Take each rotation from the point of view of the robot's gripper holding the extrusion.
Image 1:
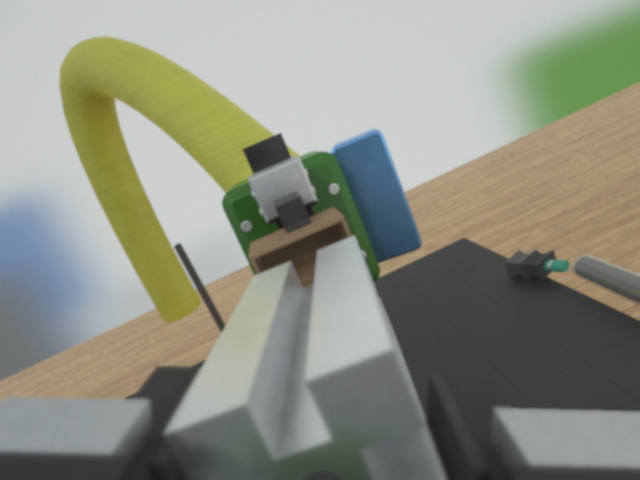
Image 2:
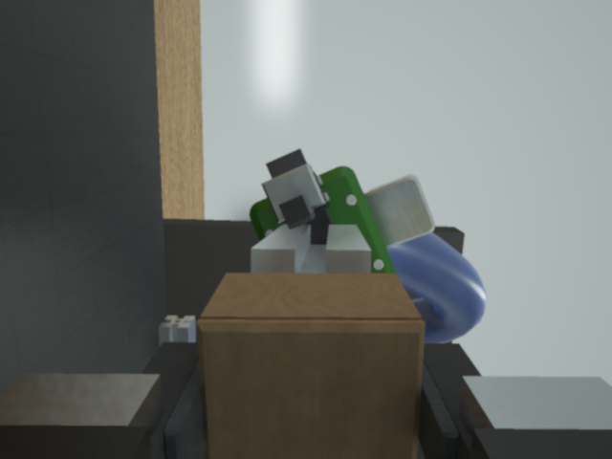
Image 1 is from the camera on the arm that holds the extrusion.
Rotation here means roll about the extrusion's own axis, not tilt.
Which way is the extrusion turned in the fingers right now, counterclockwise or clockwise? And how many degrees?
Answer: counterclockwise, 24°

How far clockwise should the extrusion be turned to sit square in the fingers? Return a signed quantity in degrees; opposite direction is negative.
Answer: +24

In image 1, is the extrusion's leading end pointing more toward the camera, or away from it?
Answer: away
